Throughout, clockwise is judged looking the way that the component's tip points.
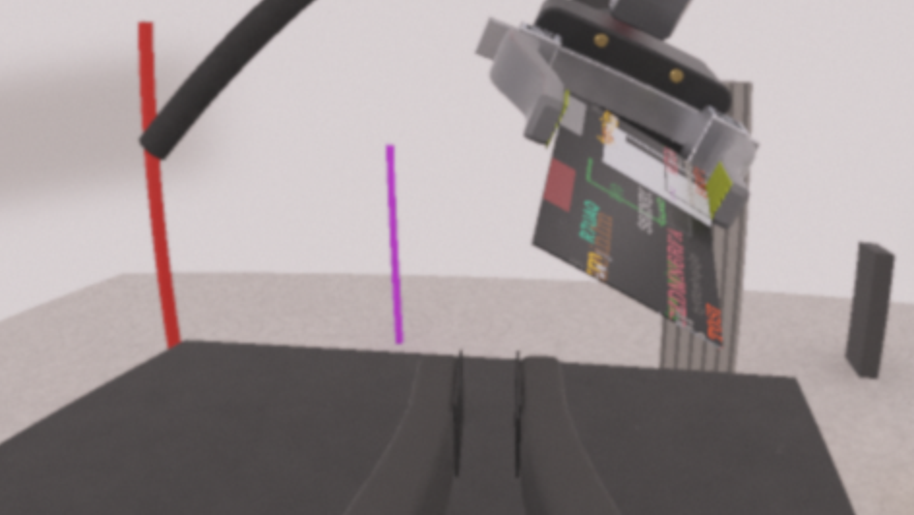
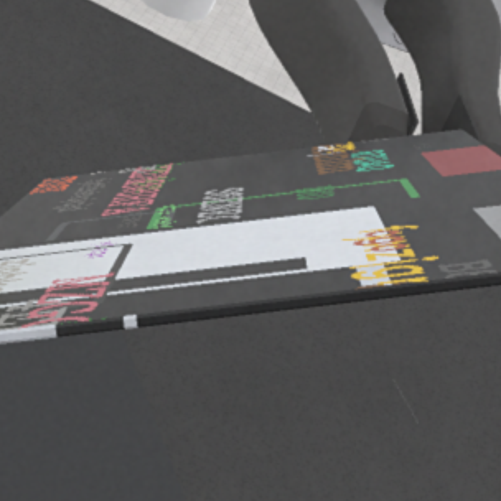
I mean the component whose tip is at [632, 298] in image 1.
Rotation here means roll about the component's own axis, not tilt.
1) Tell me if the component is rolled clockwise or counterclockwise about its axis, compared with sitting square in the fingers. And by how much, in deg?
counterclockwise, 7 deg

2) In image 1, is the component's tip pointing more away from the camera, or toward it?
toward
